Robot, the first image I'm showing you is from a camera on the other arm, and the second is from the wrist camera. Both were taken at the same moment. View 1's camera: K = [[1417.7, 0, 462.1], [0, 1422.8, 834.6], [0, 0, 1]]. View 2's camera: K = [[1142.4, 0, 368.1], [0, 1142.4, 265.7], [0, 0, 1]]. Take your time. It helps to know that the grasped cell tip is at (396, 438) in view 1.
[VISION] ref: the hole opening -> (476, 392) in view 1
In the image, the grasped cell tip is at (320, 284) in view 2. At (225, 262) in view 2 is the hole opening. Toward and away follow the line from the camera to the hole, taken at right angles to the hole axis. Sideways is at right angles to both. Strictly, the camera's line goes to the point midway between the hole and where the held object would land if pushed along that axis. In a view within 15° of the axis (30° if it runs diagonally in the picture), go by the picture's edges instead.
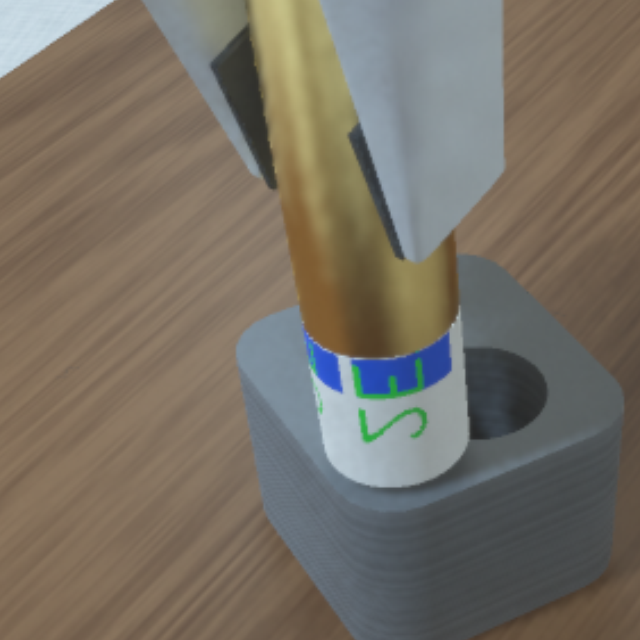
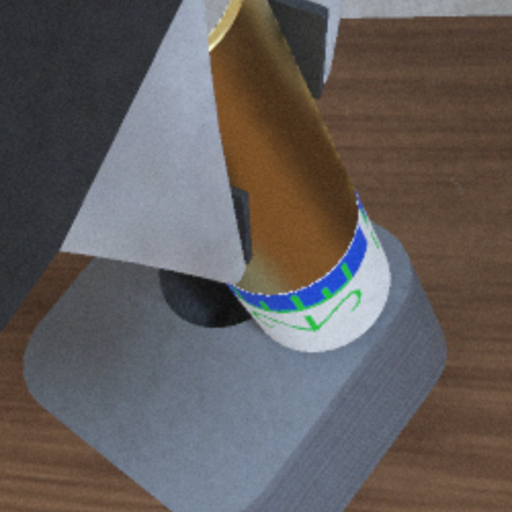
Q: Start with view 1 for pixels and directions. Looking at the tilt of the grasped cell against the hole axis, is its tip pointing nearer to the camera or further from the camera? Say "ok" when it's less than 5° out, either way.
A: ok
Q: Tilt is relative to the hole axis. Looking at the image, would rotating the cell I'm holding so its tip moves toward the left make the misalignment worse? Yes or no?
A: No
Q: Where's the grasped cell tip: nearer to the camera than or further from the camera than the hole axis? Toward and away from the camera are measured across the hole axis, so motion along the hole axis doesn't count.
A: nearer
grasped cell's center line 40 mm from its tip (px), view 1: (364, 178)
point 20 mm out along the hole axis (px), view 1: (473, 272)
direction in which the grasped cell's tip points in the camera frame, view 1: [0.06, 0.55, 0.83]
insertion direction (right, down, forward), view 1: [0.02, 0.57, 0.82]
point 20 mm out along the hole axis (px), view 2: (175, 200)
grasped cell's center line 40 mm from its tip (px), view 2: (236, 151)
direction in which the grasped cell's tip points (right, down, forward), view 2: [0.20, 0.40, 0.89]
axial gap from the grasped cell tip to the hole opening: 0.15 cm
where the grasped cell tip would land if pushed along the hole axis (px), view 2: (322, 289)
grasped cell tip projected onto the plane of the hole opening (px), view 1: (397, 447)
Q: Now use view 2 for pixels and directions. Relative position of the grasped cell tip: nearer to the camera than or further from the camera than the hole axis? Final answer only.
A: nearer
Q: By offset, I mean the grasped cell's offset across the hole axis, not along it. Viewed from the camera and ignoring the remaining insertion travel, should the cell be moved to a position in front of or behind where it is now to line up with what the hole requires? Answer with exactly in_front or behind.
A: behind
